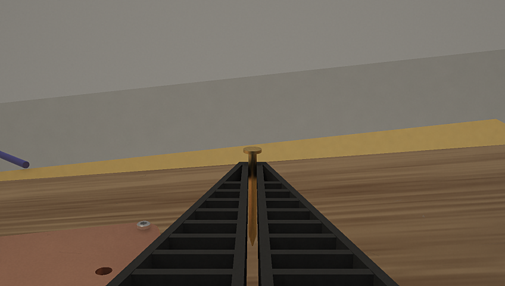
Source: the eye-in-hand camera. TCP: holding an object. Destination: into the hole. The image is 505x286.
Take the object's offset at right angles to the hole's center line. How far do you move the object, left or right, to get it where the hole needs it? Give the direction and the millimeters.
49 mm left
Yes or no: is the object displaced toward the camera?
No
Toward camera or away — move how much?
8 mm toward the camera.
